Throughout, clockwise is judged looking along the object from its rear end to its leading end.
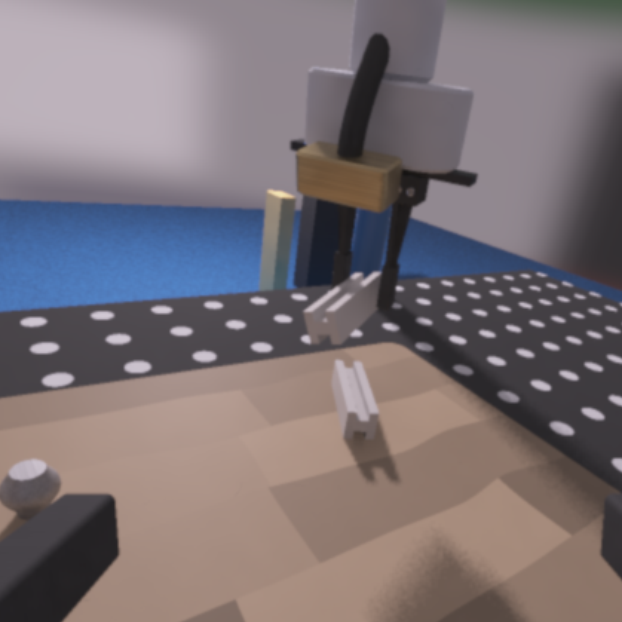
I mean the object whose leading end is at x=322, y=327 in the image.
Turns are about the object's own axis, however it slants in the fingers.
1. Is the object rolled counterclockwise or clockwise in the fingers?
clockwise
